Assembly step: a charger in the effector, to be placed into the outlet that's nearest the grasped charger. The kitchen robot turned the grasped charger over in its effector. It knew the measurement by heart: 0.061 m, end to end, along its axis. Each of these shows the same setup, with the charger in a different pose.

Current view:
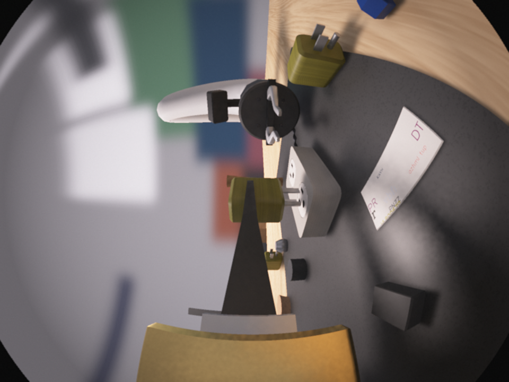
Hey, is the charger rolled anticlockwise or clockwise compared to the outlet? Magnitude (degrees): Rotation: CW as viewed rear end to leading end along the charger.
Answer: 0°
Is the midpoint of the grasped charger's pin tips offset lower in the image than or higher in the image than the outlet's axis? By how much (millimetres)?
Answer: 0.0 mm
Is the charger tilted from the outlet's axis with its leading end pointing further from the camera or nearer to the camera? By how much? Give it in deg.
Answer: 0°
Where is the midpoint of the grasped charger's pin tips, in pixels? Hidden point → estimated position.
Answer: [299, 199]
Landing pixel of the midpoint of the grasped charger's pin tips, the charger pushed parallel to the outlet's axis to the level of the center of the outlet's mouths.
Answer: [302, 199]
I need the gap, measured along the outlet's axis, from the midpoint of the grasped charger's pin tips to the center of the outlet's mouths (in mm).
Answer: 2.6 mm

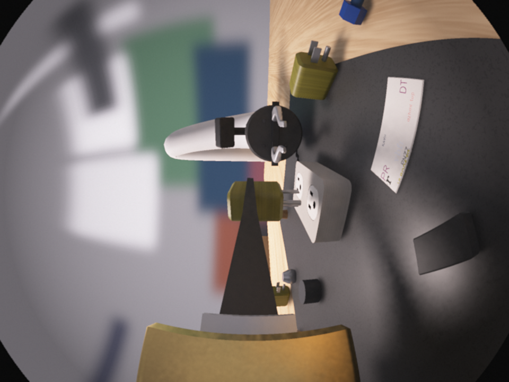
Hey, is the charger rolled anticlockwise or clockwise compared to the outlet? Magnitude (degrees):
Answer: 0°
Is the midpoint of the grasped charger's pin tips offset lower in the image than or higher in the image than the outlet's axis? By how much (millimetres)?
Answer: higher, 1.8 mm
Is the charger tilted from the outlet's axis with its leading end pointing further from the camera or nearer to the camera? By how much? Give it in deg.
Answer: nearer, 3°
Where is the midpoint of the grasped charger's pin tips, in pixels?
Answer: [299, 200]
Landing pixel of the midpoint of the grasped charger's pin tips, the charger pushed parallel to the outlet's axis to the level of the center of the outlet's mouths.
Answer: [310, 200]
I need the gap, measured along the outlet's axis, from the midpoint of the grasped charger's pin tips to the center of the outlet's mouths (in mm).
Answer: 10.3 mm

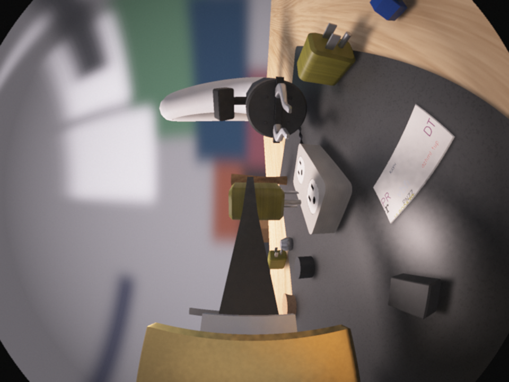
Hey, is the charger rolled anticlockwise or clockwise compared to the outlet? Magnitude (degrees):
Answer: anticlockwise, 23°
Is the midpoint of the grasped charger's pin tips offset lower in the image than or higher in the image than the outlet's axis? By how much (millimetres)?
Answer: lower, 3.9 mm
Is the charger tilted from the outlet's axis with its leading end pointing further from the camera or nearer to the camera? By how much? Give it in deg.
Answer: 0°
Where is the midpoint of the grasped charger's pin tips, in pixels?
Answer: [299, 200]
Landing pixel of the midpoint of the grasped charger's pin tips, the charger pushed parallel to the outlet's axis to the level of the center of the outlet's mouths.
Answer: [311, 200]
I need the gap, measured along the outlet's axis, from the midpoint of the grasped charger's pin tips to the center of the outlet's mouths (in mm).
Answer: 11.9 mm

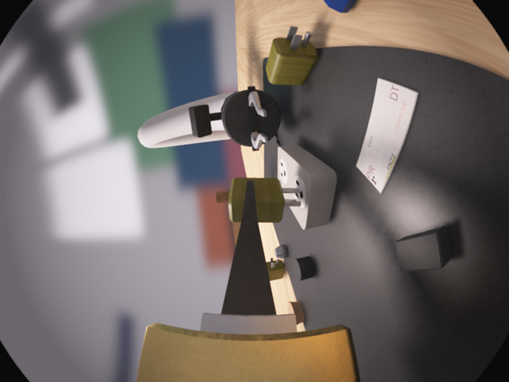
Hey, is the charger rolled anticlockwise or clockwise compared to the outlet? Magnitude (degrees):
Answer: clockwise, 7°
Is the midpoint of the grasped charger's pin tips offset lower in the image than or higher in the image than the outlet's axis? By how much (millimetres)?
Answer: lower, 7.3 mm
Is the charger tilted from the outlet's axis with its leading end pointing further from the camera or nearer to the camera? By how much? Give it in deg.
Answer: nearer, 5°
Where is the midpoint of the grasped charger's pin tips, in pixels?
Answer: [299, 199]
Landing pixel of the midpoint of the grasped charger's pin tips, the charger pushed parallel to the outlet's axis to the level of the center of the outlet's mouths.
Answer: [301, 199]
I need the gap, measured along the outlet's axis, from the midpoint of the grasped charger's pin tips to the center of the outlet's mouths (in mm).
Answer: 1.8 mm

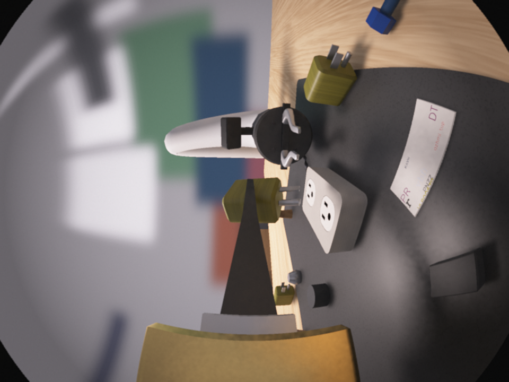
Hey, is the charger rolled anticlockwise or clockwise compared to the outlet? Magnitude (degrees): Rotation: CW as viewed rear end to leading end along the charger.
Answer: clockwise, 9°
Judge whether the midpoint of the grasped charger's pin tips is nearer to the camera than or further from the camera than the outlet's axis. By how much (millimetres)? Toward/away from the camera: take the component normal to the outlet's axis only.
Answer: nearer, 4.9 mm
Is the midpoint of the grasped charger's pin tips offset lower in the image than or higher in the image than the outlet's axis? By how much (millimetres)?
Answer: higher, 12.6 mm
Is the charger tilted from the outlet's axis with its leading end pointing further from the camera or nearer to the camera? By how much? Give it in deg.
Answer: nearer, 20°
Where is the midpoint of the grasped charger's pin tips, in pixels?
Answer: [299, 198]
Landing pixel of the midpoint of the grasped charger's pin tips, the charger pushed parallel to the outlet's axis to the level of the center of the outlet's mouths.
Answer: [329, 198]
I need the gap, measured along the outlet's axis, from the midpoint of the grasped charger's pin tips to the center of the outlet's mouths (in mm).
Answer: 26.2 mm

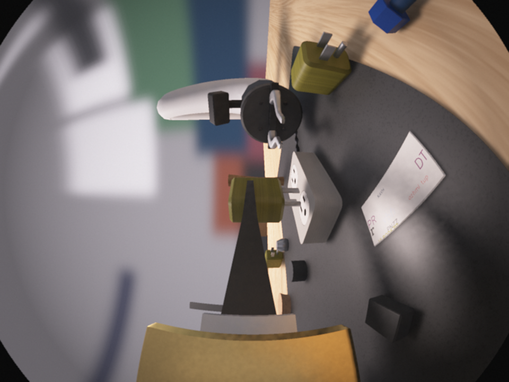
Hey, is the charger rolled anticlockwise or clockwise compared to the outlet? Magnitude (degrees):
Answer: anticlockwise, 2°
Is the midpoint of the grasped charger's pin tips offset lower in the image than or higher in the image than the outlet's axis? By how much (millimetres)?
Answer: higher, 7.3 mm
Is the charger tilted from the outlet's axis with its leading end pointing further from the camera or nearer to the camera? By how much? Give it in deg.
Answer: 0°
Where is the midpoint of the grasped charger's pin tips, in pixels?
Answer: [299, 199]
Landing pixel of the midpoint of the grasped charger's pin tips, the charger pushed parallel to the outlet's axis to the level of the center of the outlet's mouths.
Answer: [304, 199]
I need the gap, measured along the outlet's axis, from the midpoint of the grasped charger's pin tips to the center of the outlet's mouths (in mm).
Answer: 5.3 mm

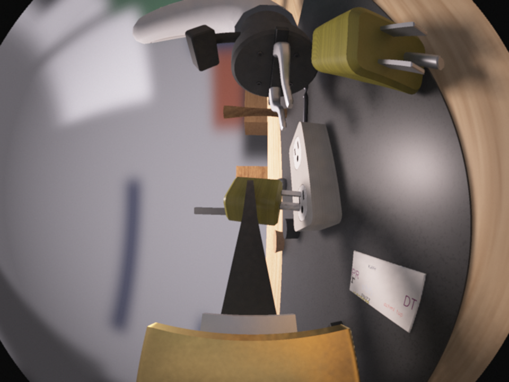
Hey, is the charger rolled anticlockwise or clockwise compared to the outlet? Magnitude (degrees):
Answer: anticlockwise, 36°
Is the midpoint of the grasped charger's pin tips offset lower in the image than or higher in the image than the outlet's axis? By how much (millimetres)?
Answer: lower, 0.9 mm
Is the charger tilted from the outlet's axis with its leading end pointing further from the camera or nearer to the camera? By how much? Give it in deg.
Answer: nearer, 13°
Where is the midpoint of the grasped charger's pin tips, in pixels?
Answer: [300, 204]
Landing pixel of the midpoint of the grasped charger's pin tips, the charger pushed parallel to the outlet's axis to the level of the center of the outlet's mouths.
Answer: [302, 204]
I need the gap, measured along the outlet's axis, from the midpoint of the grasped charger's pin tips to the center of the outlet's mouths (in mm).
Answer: 2.4 mm

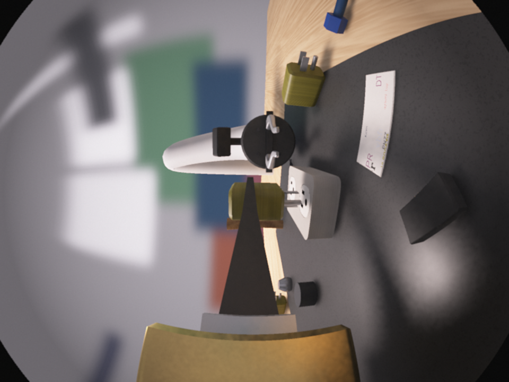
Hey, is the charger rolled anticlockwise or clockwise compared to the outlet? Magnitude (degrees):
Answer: 0°
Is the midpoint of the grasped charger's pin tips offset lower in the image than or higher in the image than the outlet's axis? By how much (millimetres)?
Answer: 0.0 mm
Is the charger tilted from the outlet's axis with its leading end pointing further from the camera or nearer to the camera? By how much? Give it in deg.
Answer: 0°
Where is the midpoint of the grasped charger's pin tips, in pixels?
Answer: [299, 200]
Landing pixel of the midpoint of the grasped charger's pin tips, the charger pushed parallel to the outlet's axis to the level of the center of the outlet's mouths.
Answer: [304, 200]
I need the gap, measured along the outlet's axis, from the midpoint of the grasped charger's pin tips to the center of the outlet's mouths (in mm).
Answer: 4.6 mm
